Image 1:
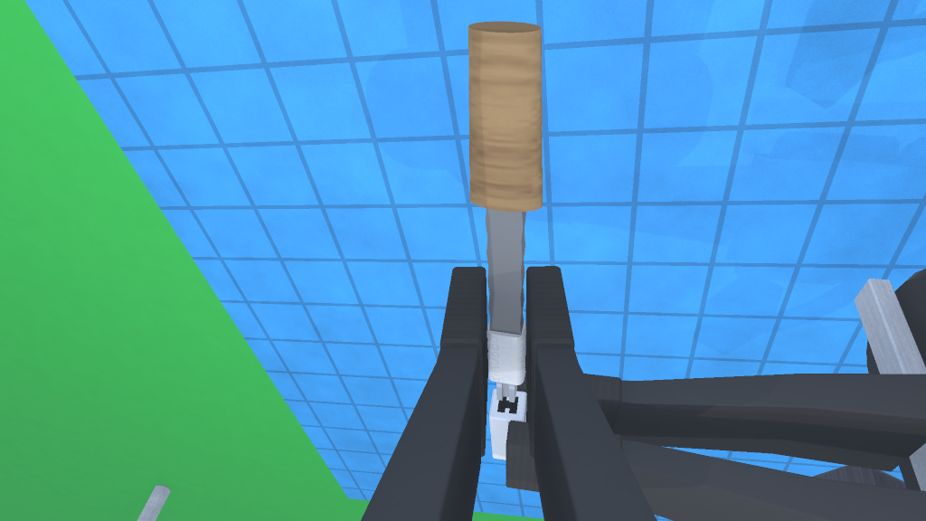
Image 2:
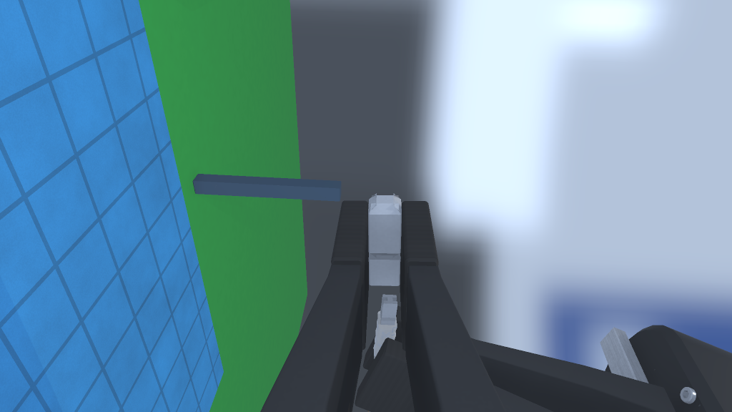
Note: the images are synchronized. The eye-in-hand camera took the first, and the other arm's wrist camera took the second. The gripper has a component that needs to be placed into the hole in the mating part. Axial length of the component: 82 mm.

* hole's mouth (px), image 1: (508, 404)
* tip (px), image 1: (507, 394)
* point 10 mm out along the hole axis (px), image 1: (507, 382)
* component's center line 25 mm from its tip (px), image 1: (506, 319)
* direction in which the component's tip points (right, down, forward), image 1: [0.06, 0.74, 0.67]
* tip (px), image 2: (390, 299)
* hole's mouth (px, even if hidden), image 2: (384, 277)
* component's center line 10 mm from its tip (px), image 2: (386, 325)
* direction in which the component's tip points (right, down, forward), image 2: [0.08, -0.87, -0.49]
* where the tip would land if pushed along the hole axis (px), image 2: (390, 277)
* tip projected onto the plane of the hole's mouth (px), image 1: (507, 410)

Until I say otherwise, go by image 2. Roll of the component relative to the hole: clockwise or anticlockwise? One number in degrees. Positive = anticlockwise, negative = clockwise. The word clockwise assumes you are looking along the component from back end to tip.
-4

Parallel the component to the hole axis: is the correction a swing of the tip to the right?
no

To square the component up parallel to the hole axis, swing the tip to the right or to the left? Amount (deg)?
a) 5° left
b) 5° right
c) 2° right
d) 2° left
a

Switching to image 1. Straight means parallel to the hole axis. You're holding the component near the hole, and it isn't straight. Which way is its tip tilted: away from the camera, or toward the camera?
toward

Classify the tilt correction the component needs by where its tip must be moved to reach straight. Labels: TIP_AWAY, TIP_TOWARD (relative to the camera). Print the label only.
TIP_AWAY
